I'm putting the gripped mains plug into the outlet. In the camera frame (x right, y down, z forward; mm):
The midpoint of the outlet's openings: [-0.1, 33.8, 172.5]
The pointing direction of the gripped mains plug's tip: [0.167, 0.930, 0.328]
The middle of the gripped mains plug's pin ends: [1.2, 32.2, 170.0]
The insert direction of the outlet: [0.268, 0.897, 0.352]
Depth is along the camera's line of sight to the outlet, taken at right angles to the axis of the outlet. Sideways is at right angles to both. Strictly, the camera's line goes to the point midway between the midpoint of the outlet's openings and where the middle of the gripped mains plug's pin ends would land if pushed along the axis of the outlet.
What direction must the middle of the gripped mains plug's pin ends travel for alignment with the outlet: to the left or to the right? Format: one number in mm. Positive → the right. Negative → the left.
-1.6

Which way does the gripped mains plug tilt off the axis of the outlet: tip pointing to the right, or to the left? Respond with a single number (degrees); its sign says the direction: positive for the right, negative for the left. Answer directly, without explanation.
-6

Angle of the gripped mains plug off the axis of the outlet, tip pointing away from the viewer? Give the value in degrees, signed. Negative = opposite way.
-1

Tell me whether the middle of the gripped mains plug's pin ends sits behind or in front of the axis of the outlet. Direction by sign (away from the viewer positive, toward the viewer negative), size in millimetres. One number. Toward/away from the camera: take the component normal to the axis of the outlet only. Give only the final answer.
-2.0
